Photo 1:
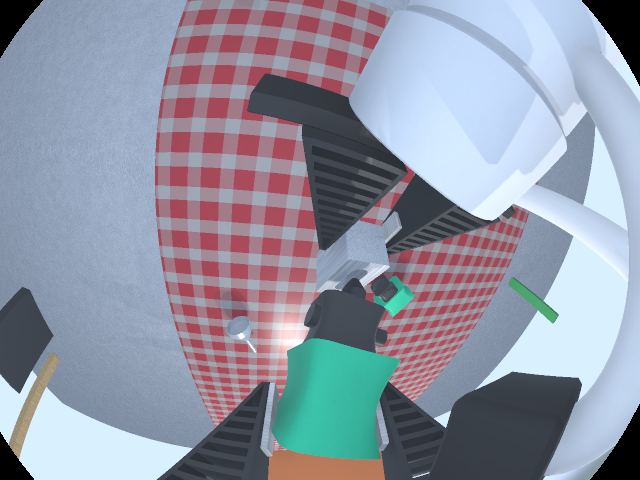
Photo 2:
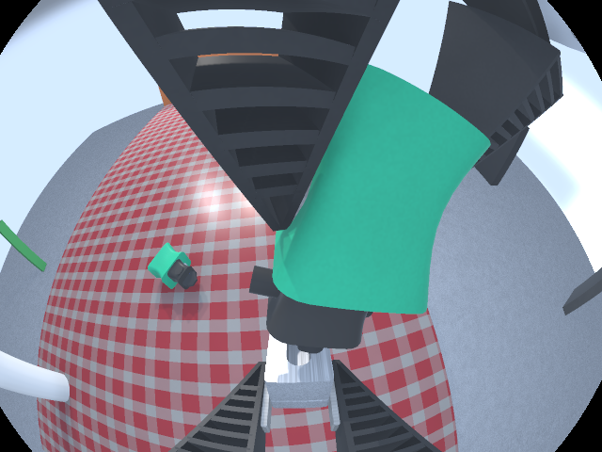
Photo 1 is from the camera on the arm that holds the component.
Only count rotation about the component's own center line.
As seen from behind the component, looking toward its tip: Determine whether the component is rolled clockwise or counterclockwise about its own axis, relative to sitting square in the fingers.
Clockwise

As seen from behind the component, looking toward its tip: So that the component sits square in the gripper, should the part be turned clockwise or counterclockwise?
Counterclockwise

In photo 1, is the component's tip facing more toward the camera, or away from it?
Away
